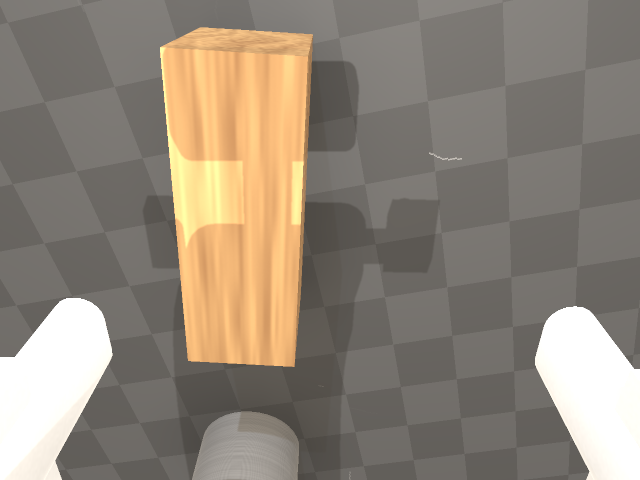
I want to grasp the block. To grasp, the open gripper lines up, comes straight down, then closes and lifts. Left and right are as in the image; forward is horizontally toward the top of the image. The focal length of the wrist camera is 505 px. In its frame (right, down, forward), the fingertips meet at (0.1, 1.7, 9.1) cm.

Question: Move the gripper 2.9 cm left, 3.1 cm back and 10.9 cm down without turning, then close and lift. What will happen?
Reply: It's held firmly, and lifts cleanly.

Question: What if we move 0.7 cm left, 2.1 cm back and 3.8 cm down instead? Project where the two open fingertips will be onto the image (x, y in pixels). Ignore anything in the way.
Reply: (156, 300) and (444, 305)

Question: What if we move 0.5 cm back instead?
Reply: (115, 350) and (532, 358)

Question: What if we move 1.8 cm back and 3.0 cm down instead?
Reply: (169, 310) and (479, 315)
